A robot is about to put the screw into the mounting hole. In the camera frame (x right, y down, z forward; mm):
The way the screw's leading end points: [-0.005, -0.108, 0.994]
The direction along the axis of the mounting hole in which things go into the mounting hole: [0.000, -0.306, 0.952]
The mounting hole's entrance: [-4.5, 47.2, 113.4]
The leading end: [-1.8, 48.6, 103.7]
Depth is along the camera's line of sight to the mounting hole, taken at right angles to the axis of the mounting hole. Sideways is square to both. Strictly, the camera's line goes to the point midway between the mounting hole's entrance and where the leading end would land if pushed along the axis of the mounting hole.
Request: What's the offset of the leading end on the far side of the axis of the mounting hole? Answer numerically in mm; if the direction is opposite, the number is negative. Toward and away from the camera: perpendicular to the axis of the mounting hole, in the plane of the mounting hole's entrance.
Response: -1.8
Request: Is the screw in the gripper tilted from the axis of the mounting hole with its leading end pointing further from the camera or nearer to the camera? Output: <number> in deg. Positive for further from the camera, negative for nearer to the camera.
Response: 12
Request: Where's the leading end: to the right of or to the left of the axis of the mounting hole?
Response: Right
